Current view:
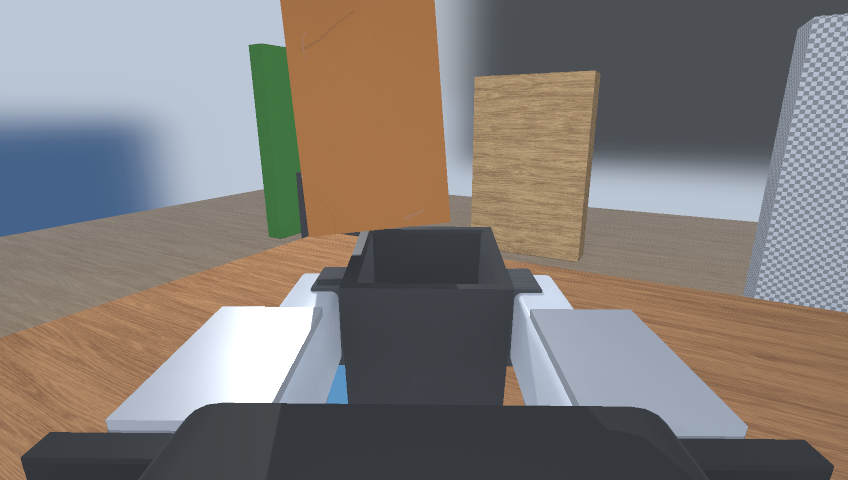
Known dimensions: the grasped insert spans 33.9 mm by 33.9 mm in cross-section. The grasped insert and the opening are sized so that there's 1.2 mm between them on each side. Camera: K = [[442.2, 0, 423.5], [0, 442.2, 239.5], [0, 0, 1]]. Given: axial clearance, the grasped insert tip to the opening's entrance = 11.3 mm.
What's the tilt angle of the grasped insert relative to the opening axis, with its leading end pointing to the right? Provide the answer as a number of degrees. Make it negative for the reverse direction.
4

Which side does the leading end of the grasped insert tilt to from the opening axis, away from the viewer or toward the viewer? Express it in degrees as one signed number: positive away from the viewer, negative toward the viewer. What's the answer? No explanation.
-14

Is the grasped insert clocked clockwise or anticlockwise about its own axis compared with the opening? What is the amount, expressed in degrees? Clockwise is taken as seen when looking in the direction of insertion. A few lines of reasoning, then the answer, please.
Across its leading end, its midline runs from (312, 229) to (435, 216)
Matched to the opening, that would run from (314, 227) to (436, 217)
So it's rolled about 12° anticlockwise
So: anticlockwise, 12°

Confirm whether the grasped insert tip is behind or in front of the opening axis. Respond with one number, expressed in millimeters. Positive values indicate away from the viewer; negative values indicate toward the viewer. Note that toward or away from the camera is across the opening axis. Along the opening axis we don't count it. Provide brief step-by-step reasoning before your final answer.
Leading end at (375, 222), opening at (426, 252)
Gap along the axis ≈ 11.3 mm
Pushed straight in, it lands at (376, 259)
Its miss has a component of 6.3 px toward the viewer
Scale that way ≈ 1.44 px/mm
Offset = 6.3 / 1.44 = 4.4 mm
So: -4.4

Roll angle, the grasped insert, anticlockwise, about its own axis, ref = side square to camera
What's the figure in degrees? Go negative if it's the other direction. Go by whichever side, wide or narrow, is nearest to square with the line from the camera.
5

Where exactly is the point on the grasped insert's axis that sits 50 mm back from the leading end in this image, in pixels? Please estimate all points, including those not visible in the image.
(356, 30)

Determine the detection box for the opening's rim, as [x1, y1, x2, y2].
[356, 230, 496, 282]

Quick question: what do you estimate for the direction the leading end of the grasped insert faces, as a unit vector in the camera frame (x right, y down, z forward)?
[0.08, 0.99, 0.15]

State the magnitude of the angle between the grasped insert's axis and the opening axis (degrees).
15°
